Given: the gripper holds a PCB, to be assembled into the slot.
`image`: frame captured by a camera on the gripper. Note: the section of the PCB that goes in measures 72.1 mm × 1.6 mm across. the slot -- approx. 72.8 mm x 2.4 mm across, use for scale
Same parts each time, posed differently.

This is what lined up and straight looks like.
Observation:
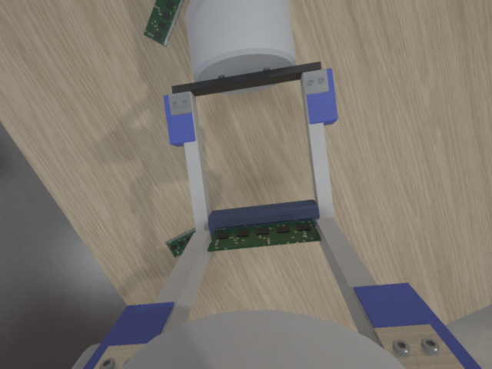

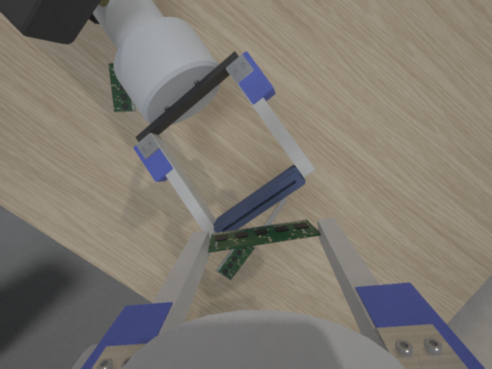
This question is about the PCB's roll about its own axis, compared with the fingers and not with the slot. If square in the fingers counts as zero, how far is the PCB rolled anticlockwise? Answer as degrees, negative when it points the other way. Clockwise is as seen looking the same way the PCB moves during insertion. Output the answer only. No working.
0
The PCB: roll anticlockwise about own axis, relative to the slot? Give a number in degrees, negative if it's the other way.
-29
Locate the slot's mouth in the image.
(257, 207)
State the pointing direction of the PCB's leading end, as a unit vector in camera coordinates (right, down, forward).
[-0.06, -0.16, 0.99]

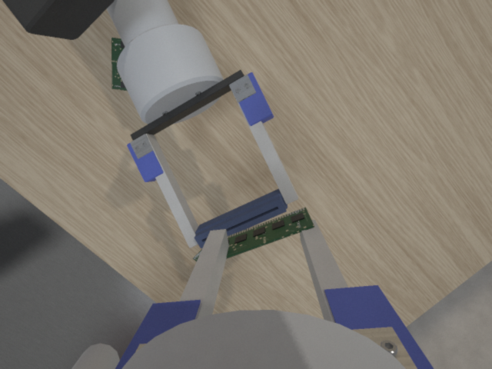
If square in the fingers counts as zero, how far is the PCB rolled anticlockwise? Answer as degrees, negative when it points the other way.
15
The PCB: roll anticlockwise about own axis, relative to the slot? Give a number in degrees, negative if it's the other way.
-4
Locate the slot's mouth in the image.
(238, 224)
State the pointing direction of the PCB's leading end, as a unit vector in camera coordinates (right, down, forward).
[0.05, -0.27, 0.96]

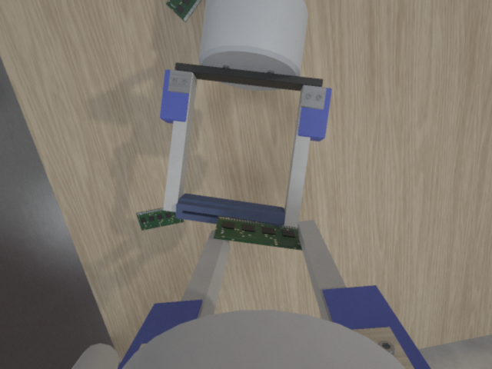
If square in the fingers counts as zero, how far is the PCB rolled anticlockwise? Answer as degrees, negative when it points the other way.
-17
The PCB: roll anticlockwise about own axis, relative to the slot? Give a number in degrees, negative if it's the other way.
-2
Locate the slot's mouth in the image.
(228, 218)
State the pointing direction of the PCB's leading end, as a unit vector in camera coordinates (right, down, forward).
[-0.02, -0.28, 0.96]

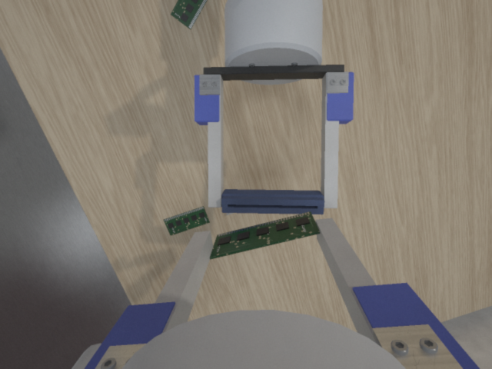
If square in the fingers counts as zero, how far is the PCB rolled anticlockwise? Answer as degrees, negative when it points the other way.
9
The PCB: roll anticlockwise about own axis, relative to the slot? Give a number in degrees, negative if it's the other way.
16
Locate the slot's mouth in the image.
(272, 206)
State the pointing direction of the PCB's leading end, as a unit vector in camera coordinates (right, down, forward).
[0.05, -0.30, 0.95]

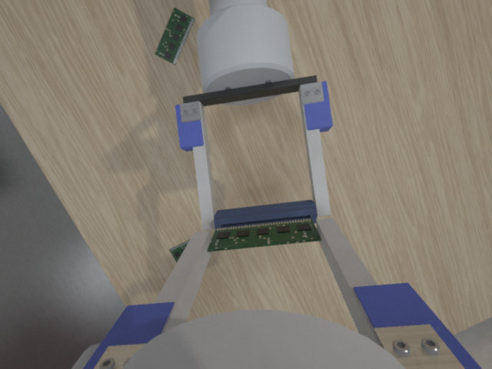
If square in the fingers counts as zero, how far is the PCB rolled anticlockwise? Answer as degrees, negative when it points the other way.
0
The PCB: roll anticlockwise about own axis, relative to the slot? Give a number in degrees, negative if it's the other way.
0
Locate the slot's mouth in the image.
(265, 221)
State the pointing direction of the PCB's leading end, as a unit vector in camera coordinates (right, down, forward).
[0.05, -0.27, 0.96]
